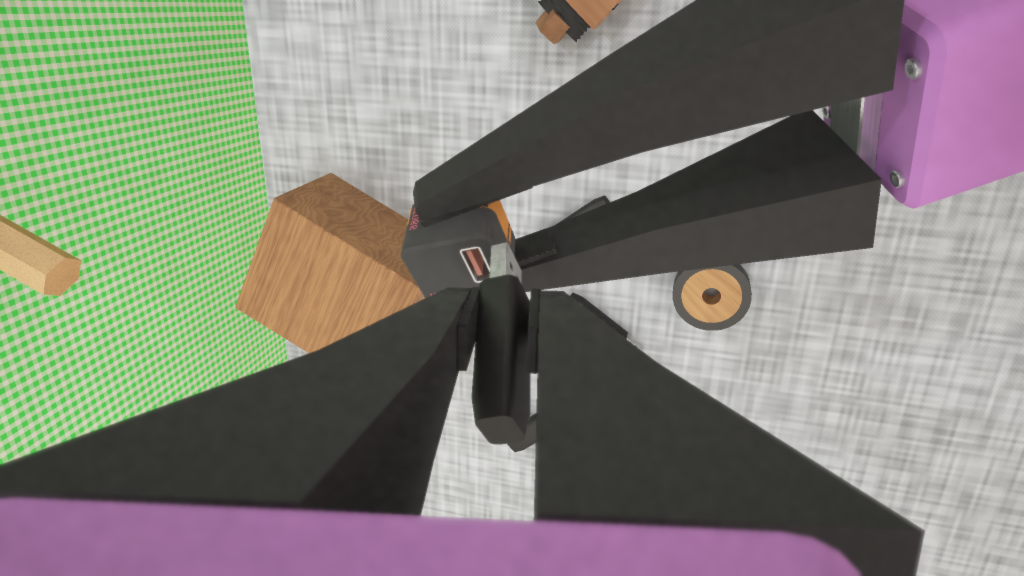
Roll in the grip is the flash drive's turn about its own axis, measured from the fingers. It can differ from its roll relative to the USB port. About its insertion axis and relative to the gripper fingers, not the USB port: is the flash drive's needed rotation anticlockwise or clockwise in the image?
clockwise
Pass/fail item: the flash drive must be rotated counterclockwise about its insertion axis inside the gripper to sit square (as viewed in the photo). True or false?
False
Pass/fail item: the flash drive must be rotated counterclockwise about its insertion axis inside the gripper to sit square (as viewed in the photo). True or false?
False
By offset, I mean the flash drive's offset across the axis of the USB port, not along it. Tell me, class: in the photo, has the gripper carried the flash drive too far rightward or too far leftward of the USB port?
It has carried it too far rightward.
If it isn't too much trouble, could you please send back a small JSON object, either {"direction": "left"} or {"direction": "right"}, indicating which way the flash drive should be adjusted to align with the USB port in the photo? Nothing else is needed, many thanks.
{"direction": "left"}
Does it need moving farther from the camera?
Yes.
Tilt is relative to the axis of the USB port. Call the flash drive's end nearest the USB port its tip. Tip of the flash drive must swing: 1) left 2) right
2
